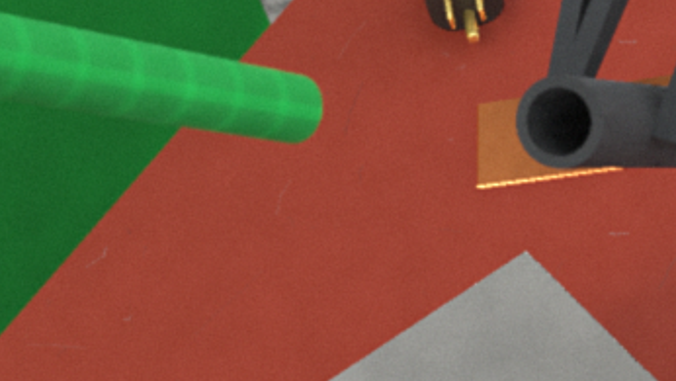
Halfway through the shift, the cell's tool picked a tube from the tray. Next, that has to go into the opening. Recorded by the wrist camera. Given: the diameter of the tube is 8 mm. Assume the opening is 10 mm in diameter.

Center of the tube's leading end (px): x=295, y=109
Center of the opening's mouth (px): x=558, y=121
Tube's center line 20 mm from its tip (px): x=174, y=87
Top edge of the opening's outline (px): x=559, y=87
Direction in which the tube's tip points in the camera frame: [0.69, 0.17, 0.70]
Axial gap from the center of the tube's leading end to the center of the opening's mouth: 60.9 mm
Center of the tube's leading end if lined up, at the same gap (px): x=332, y=110
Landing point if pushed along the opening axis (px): x=526, y=120
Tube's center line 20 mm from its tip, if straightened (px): x=189, y=104
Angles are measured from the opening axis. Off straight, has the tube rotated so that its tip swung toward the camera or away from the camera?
Toward the camera
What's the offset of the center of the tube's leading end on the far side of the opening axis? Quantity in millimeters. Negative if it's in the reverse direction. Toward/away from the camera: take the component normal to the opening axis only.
5.0
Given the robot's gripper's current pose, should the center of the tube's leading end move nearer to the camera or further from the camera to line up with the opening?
Nearer
